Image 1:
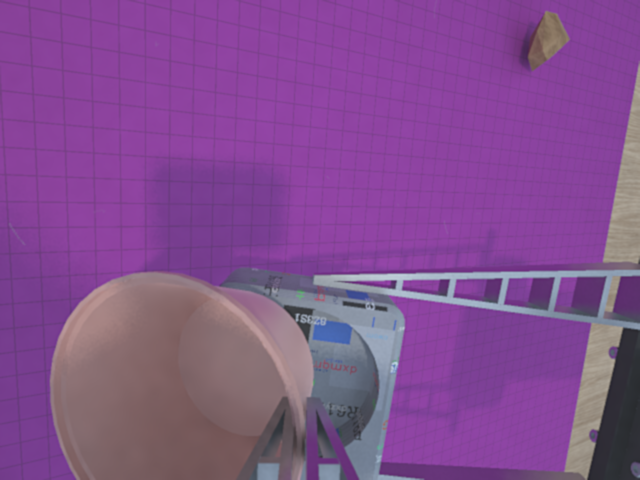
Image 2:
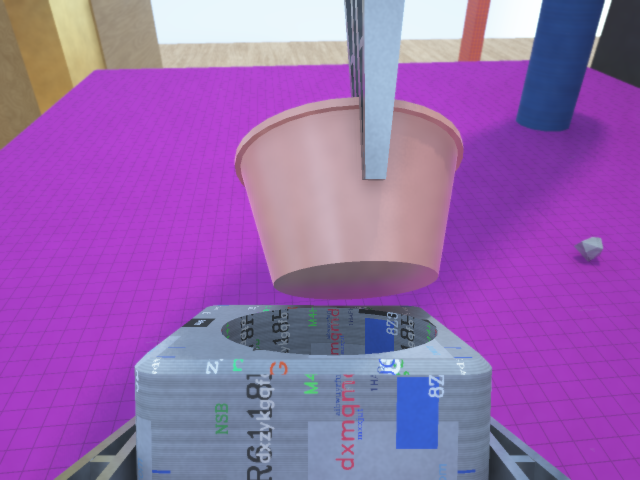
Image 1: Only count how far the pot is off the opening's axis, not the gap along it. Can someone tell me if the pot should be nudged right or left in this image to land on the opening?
It should be nudged right.
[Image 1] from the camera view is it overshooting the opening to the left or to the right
to the left
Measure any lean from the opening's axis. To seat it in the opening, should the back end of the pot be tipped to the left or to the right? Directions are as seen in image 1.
right
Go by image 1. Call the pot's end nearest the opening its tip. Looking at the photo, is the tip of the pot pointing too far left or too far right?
It's pointing too far right.
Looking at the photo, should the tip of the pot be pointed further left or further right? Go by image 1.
It should be pointed further left.
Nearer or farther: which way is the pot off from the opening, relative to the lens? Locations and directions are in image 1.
Nearer
